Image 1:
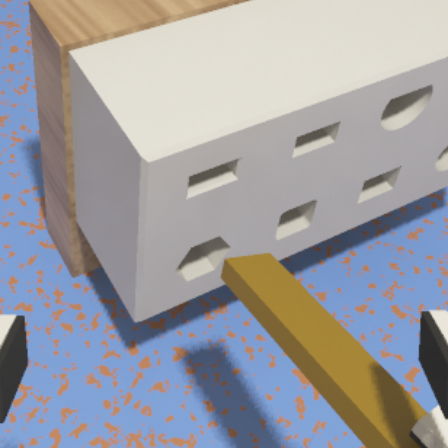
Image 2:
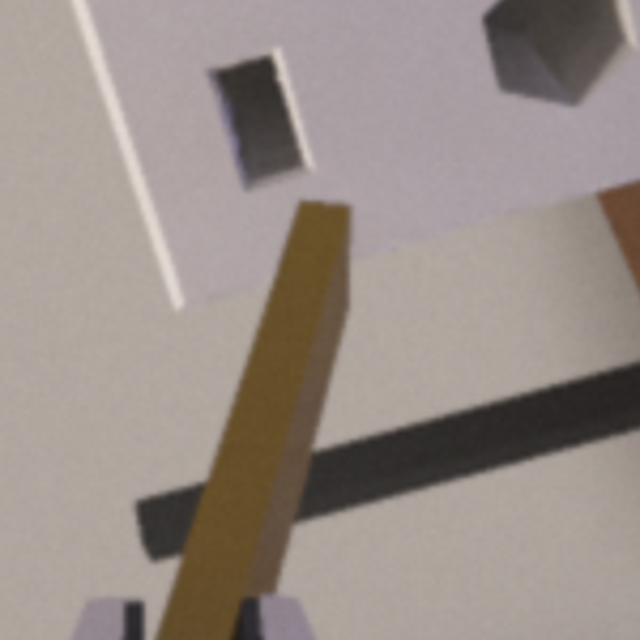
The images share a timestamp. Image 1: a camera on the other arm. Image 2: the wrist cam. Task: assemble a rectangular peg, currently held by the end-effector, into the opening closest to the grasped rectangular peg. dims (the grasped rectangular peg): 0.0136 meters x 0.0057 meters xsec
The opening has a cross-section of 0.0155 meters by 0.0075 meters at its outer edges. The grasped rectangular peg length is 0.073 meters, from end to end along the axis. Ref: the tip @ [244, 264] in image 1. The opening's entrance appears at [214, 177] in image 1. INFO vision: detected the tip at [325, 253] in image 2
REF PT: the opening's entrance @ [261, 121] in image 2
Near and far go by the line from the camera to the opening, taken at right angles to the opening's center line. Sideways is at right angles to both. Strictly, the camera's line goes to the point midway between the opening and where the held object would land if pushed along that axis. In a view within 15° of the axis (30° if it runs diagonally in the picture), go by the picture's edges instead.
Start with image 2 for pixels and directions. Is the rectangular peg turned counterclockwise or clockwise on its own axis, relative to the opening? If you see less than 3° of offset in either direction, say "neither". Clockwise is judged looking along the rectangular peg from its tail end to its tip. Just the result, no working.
clockwise
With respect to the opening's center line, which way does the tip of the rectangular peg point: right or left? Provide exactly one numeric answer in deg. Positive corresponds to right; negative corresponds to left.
+17.0
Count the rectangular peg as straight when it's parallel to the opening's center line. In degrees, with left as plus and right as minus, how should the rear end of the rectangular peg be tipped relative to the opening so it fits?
-17.0°
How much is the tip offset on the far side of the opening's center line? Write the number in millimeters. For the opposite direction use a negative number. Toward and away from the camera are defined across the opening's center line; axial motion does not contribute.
+6.3
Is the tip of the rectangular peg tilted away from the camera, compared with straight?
No
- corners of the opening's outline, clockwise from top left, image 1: [190, 177], [239, 159], [236, 178], [188, 196]
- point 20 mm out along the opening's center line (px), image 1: [253, 229]
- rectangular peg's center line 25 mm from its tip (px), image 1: [298, 322]
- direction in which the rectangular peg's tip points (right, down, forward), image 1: [-0.46, -0.41, 0.79]
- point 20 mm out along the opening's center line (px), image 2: [277, 185]
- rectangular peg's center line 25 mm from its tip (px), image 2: [286, 387]
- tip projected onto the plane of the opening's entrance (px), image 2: [298, 160]
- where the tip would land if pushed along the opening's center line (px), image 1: [193, 192]
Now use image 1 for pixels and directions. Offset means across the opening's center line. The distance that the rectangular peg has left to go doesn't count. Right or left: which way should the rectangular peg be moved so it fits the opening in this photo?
right
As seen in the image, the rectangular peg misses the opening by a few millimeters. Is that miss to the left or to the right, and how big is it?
To the left, 7.0 mm
